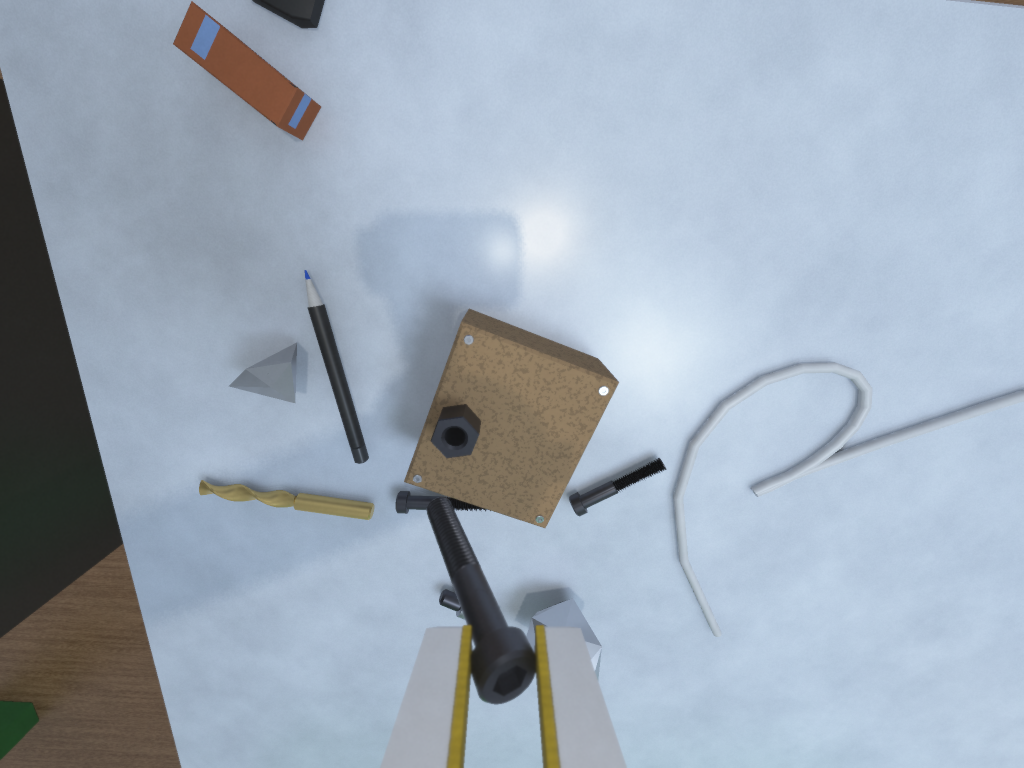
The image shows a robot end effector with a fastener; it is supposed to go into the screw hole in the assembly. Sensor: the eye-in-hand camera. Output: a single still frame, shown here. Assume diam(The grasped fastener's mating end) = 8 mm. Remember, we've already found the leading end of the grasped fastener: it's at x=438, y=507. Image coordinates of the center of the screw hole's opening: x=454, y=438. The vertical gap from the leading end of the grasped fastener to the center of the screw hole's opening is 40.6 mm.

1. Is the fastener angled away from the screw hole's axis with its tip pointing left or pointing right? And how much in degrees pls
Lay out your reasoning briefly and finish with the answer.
Tip at x=438, y=507
50 mm back along its center line: x=498, y=652
If it were straight, that would be at x=397, y=671
The difference has a component of 95.2 px right
At about 5.11 px/mm, that's 95.2 / 5.11 = 18.6 mm
Its rear end leans asin(18.6 / 50) = 22° that way, so its tip points left
Answer: Left, 22°
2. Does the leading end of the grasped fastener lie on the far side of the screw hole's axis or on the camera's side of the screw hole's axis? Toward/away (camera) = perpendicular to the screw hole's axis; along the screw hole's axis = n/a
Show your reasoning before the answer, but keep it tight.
Tip at x=438, y=507, screw hole at x=454, y=438
Gap along the axis ≈ 40.6 mm
Pushed straight in, it lands at x=454, y=445
Its miss has a component of 7.2 px away from the camera
Scale that way ≈ 2.19 px/mm
Offset = 7.2 / 2.19 = 3.3 mm
Answer: Far side
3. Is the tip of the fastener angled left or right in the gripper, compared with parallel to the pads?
Left
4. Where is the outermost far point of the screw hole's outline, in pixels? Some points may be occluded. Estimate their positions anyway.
x=452, y=447
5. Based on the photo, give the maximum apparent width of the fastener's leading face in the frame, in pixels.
26 px
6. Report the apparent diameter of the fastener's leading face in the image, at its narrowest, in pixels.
20 px
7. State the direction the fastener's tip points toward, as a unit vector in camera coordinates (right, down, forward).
[-0.38, -0.29, 0.88]
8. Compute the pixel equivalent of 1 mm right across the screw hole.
2.5
